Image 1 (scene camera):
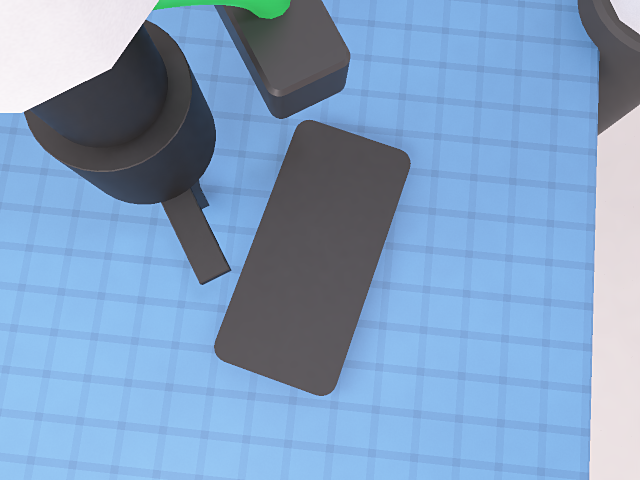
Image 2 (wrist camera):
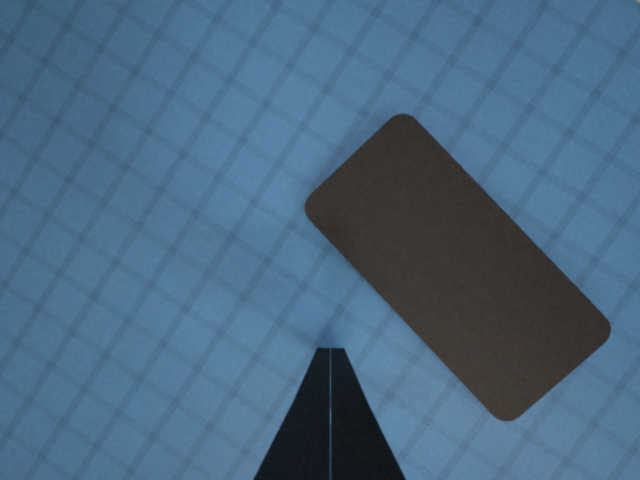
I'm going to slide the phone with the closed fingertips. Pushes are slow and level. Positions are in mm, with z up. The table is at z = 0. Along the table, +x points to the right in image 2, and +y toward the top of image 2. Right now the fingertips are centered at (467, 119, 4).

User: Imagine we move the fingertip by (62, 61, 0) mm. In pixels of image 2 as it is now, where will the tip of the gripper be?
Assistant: (456, 232)

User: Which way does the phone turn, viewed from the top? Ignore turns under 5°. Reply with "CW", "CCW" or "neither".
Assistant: CW

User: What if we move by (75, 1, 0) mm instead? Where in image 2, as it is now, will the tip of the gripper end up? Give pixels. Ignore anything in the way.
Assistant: (484, 355)

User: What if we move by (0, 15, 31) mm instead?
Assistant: (330, 352)
